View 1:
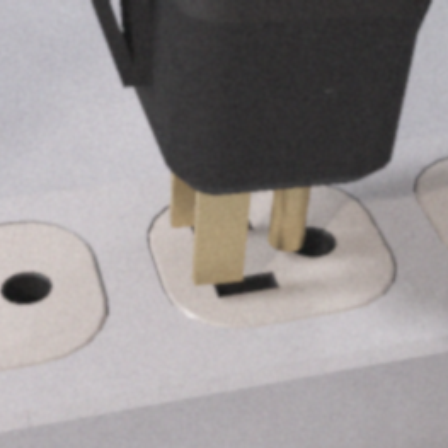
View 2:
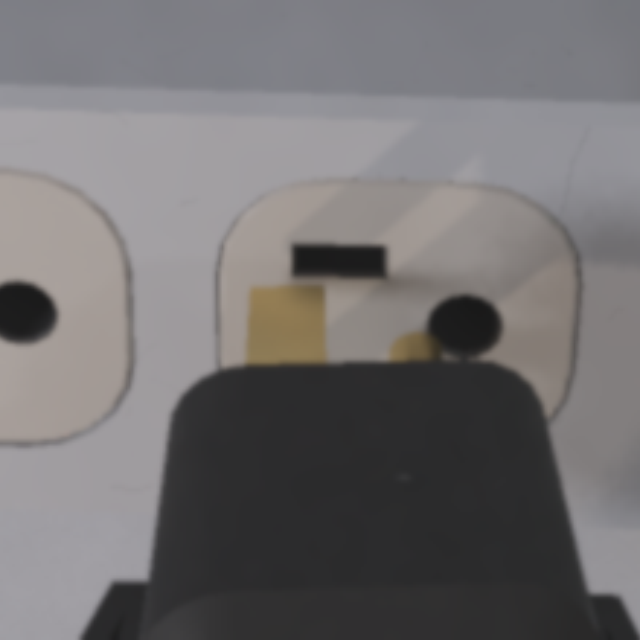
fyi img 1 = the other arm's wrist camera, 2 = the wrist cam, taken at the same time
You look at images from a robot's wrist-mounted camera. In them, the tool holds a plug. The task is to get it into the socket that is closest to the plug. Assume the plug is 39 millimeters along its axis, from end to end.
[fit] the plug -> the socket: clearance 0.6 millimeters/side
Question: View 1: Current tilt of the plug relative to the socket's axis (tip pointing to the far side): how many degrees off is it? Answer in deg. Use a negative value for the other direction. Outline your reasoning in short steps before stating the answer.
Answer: Tip at (242, 248)
30 mm back along its center line: (264, 16)
If it were straight, that would be at (248, 22)
The difference has a component of 6.6 px to the far side
At about 4.49 px/mm, that's 6.6 / 4.49 = 1.5 mm
Its back end leans asin(1.5 / 30) = 3° that way, so its tip points to the near side
Answer: -3

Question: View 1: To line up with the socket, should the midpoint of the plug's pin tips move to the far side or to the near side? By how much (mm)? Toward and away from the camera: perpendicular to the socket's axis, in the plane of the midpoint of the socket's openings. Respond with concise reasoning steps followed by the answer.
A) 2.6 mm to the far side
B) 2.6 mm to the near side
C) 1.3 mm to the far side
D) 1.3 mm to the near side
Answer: View 1: tip at (242, 248), socket at (270, 248)
View 2: tip at (347, 352), socket at (397, 324)
Let g be the gap along the axis, d the offset away from view 1's camera, and s the offset to the right in view 1
s ≈ -3.7 mm
In view 1 it looks -0.1 mm out along the axis: 0.79 g + 0.61 d + 0.01 s = -0.1
In view 2 it looks 2.2 mm out along the axis: 0.65 g - 0.72 d + 0.25 s = 2.2
Solving: g = 1.9 mm, d = -2.6 mm
Answer: A

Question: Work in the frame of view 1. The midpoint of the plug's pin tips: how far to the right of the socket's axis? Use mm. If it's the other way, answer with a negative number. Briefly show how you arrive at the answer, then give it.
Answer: Tip at (242, 248), socket at (270, 248)
Gap along the axis ≈ 1.9 mm
Pushed straight in, it lands at (242, 260)
Its miss has a component of 27.4 px left
Scale that way ≈ 7.46 px/mm
Offset = 27.4 / 7.46 = 3.7 mm
Answer: -3.7

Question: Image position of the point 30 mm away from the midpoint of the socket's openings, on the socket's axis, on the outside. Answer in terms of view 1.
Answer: (282, 28)

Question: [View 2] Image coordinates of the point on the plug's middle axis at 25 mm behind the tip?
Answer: (359, 618)

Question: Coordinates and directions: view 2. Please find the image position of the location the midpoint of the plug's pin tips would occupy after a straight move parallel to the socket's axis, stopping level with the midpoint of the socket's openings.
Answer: (347, 336)

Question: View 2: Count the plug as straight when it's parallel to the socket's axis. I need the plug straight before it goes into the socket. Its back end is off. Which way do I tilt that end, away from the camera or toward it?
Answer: Away from the camera.
